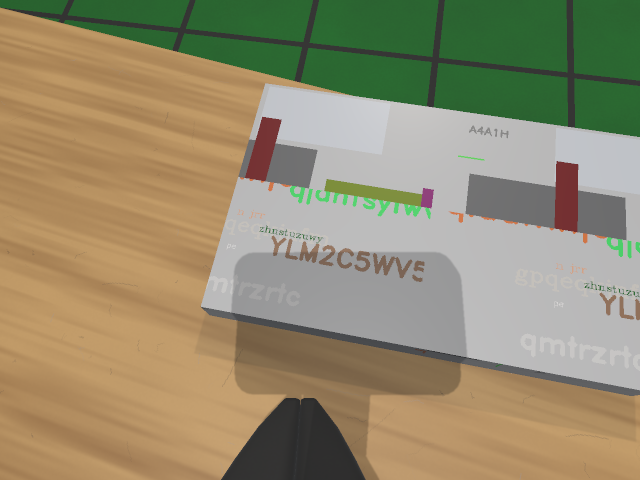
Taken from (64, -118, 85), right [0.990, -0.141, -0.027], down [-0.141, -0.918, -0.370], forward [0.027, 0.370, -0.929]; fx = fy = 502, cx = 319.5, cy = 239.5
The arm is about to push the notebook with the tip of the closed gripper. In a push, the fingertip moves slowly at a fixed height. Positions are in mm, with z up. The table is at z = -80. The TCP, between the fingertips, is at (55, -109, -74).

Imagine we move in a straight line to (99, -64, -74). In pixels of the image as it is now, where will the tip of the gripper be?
(414, 250)

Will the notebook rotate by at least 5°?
No.

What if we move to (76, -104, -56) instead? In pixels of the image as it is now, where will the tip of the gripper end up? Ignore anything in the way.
(371, 376)

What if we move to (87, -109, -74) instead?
(405, 395)

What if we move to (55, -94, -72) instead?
(294, 360)

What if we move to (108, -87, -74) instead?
(458, 313)

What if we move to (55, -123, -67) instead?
(305, 463)

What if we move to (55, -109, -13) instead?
(280, 394)
